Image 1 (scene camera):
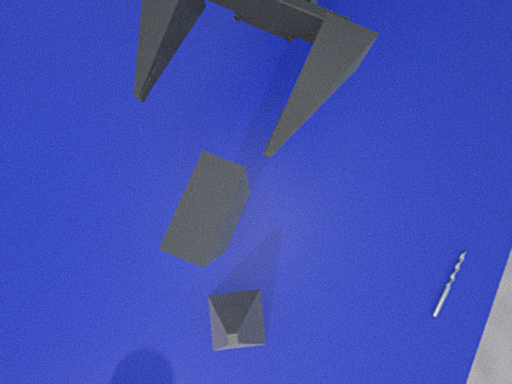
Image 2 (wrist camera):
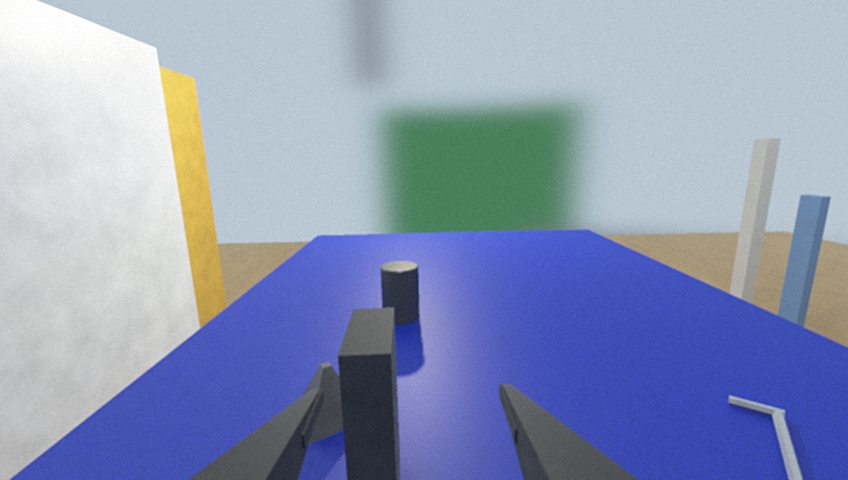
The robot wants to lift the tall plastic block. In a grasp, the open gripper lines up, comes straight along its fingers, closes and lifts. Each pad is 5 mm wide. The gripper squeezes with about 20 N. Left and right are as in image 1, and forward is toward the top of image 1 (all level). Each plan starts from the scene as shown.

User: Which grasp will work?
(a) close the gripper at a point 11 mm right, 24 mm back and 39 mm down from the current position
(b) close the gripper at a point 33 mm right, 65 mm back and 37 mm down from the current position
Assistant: (a)
